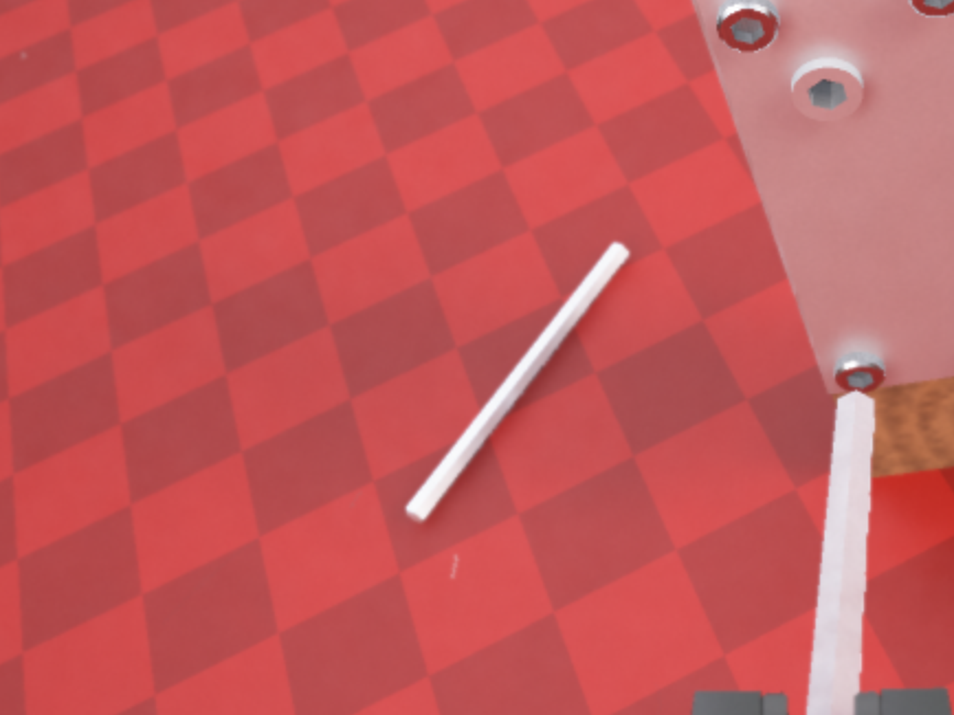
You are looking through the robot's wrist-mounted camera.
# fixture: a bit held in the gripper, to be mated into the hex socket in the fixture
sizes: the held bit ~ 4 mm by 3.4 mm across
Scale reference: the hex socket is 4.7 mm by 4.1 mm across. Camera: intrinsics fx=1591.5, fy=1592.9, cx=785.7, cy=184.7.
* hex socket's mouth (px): x=827, y=94
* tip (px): x=856, y=407
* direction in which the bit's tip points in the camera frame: [0.08, -0.35, 0.93]
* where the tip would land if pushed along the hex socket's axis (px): x=844, y=110

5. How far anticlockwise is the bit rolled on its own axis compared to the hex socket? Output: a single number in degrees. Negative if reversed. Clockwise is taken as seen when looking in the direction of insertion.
-12

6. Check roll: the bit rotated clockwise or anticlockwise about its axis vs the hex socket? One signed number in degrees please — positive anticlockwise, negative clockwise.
-12

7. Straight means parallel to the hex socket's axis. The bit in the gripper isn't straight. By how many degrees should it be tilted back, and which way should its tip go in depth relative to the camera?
24°, tip toward the camera

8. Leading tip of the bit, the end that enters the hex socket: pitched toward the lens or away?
Away

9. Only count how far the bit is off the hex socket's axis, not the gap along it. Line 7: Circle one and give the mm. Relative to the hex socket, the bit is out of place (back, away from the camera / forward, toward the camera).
Back, away from the camera, 2.5 mm

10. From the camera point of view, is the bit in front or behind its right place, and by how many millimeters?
Behind, 2.5 mm

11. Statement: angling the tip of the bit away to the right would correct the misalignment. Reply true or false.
false
